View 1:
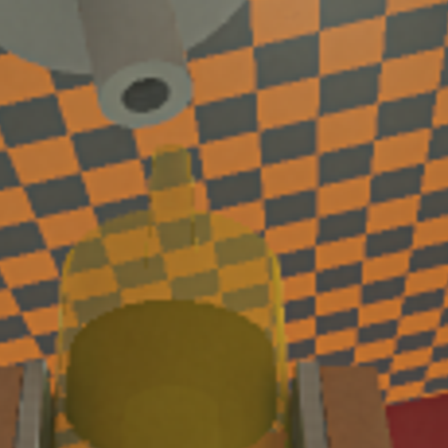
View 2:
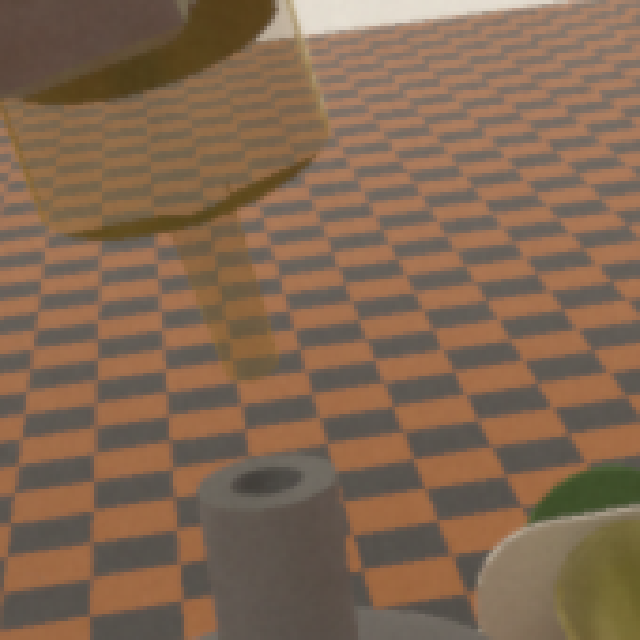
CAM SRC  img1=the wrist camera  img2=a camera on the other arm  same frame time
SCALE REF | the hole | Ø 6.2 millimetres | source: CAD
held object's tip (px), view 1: [171, 157]
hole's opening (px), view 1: [146, 95]
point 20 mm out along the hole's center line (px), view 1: [177, 230]
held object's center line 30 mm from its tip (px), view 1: [171, 363]
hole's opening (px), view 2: [266, 481]
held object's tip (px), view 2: [252, 367]
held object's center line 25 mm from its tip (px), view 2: [162, 100]
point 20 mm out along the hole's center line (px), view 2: [235, 254]
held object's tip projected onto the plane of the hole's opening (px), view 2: [268, 475]
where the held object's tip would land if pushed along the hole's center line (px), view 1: [156, 94]

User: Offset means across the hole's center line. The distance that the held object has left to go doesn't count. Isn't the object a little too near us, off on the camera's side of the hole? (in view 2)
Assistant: No

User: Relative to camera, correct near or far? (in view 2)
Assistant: Near

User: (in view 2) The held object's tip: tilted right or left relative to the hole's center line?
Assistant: right

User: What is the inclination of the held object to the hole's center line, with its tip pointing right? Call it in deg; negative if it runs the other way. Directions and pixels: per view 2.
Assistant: 9.4

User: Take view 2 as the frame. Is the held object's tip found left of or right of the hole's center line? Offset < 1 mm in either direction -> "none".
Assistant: none

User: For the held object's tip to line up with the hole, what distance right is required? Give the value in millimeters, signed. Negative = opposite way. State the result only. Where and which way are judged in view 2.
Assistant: 0

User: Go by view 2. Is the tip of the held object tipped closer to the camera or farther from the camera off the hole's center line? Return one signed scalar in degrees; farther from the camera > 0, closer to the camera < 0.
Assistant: 10.2

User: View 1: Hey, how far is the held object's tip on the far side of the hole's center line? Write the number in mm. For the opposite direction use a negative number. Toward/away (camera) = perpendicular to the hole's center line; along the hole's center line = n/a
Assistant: 0
